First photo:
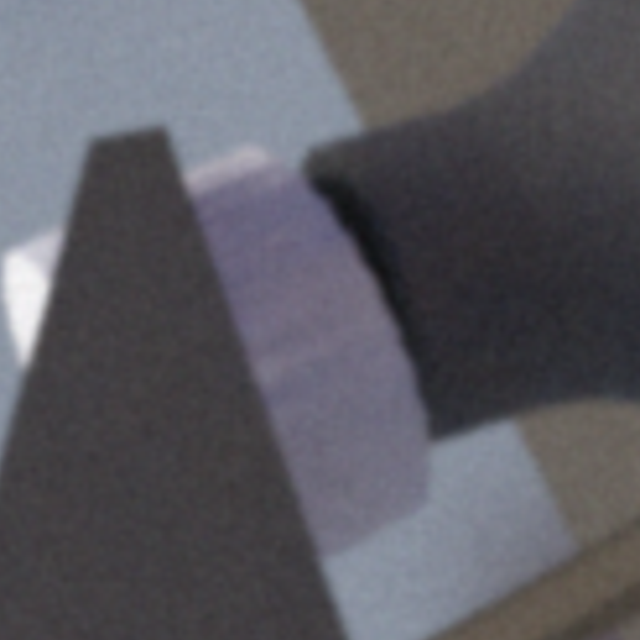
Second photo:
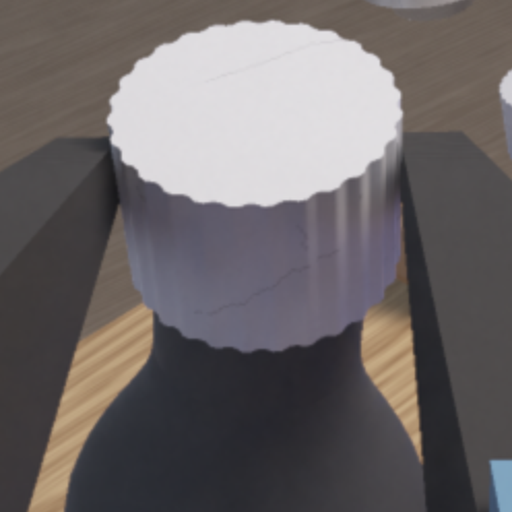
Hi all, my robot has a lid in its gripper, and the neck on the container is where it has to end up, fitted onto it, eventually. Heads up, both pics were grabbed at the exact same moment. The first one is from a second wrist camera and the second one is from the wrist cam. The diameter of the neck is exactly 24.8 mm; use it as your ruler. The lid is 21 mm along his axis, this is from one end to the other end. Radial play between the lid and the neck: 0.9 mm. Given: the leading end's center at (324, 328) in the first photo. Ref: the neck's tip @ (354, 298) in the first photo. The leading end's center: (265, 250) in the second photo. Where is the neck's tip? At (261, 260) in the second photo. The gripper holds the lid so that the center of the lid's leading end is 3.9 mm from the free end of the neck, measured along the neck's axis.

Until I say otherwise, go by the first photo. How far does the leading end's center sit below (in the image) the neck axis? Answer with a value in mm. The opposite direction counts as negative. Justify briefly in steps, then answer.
Leading end at (324, 328), neck at (354, 298)
Gap along the axis ≈ 3.9 mm
Pushed straight on, it lands at (370, 314)
Its miss has a component of 19.9 px toward the bottom of the picture
Scale that way ≈ 13.09 px/mm
Offset = 19.9 / 13.09 = 1.5 mm
Answer: +1.5

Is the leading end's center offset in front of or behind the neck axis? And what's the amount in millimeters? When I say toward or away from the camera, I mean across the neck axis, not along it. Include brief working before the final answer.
The first photo: leading end at (324, 328), neck at (354, 298)
The second photo: leading end at (265, 250), neck at (261, 260)
Let g be the gap along the axis, d the offset away from the first photo's camera, and s the offset downward in the first photo
s ≈ 1.5 mm
In the first photo it looks 3.0 mm out along the axis: 0.96 g + 0.3 d = 3.0
In the second photo it looks 0.4 mm across the axis (right is positive): -0.6 d - 0.8 s = 0.4
Solving: g = 4.0 mm, d = -2.7 mm
Answer: in front, 2.7 mm

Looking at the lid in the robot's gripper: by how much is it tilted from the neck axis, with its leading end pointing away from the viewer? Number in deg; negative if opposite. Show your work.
If it were straight, the lid would be seen about 74° from end-on
It's seen about 72° from end-on
Its tail end leans 74 - 72 = 2° toward the viewer, so its leading end points away from the viewer
Answer: +2
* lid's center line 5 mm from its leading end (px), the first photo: (269, 354)
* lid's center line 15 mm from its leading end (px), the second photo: (258, 149)
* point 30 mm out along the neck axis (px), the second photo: (272, 35)
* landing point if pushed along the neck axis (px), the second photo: (264, 277)
